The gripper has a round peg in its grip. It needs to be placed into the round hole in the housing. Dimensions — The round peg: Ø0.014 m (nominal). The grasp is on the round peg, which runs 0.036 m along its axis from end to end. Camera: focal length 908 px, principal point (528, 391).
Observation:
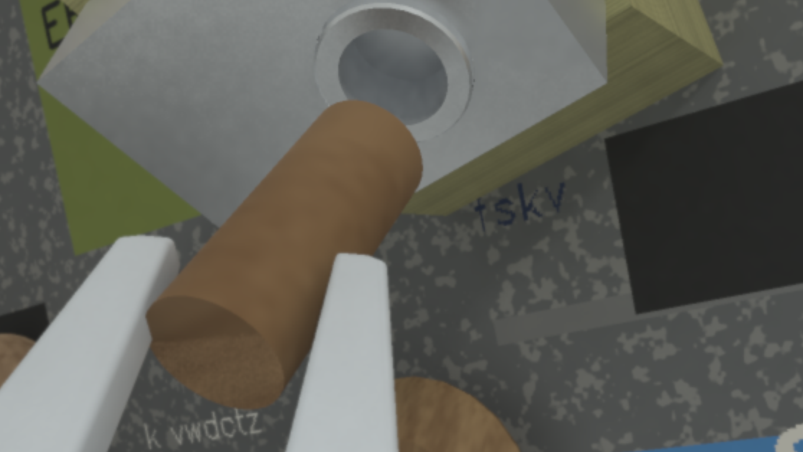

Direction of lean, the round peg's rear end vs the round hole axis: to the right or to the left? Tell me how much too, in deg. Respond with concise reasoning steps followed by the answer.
Tip at (367, 154)
30 mm back along its center line: (247, 311)
If it were straight, that would be at (323, 346)
The difference has a component of 81.8 px to the left
At about 10.53 px/mm, that's 81.8 / 10.53 = 7.8 mm
Its rear end leans asin(7.8 / 30) = 15° that way, so its tip points to the right
Answer: 15° left
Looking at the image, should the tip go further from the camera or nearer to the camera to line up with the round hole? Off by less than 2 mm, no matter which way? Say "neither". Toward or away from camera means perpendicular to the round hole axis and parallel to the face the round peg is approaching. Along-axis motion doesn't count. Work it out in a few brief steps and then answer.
Tip at (367, 154), round hole at (393, 79)
Gap along the axis ≈ 15.3 mm
Pushed straight in, it lands at (385, 79)
Its miss has a component of 2.4 px further from the camera
Scale that way ≈ 6.57 px/mm
Offset = 2.4 / 6.57 = 0.4 mm
Answer: neither
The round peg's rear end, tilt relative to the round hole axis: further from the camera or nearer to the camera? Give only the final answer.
Nearer
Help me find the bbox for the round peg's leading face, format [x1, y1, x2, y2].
[314, 100, 422, 204]
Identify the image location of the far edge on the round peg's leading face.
(357, 198)
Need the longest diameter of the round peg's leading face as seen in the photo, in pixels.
121
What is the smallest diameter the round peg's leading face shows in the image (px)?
89
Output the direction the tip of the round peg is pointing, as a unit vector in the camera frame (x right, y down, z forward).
[0.27, -0.69, 0.68]
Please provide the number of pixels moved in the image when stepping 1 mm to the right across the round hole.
7.9
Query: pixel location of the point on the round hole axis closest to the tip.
(376, 154)
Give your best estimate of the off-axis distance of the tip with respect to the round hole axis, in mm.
1.0
